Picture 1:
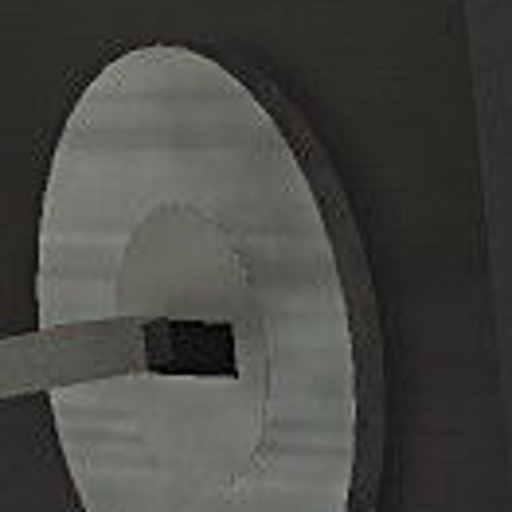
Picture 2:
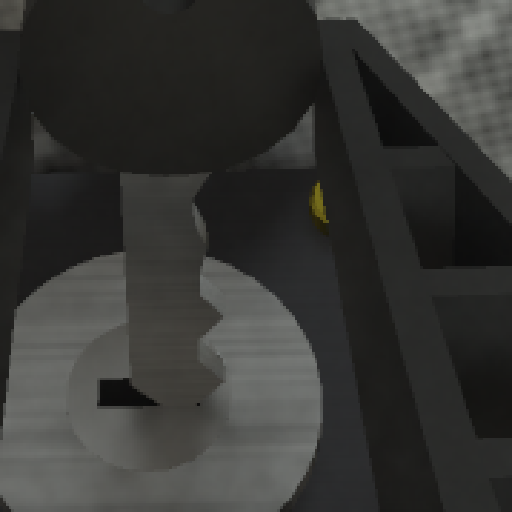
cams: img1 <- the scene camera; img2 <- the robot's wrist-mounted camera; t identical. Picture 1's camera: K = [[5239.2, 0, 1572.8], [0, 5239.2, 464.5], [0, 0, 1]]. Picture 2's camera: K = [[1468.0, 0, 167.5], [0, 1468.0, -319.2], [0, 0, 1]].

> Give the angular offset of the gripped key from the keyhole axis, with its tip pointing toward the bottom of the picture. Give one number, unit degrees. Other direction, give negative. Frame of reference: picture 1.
-3
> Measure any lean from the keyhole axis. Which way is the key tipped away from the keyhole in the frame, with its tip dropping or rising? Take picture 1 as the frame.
rising
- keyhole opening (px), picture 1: [190, 348]
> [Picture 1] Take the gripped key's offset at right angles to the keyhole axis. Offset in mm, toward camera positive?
-3 mm
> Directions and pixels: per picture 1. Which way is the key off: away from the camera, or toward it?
away
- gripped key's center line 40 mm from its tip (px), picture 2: [169, 23]
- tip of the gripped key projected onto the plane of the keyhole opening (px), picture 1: [161, 336]
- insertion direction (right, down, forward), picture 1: [0.71, -0.14, 0.69]
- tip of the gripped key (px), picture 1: [158, 337]
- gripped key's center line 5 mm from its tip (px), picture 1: [65, 354]
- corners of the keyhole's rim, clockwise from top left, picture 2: [98, 379], [198, 377], [199, 406], [97, 408]
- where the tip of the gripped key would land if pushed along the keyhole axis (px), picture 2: [179, 397]
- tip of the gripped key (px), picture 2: [179, 395]
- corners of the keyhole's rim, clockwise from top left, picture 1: [142, 318], [233, 322], [239, 378], [148, 373]
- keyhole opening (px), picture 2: [148, 392]
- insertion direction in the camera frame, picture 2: [0.02, 0.87, 0.49]
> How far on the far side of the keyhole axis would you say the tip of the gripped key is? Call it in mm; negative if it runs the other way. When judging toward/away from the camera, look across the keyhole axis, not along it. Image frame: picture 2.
-1
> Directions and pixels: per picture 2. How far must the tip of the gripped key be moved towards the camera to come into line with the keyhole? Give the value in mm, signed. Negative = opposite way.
-1
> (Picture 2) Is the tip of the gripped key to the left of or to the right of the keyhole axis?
right
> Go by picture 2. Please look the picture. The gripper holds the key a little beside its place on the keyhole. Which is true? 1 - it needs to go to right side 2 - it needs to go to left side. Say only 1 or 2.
2
